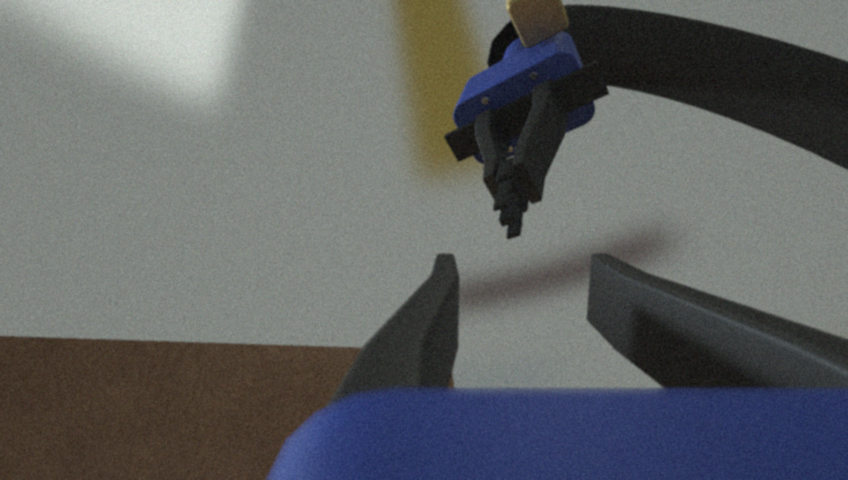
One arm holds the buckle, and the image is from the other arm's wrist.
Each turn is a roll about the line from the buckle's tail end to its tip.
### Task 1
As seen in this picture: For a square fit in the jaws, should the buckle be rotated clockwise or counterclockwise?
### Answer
Counterclockwise
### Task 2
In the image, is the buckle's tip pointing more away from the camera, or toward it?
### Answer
Toward
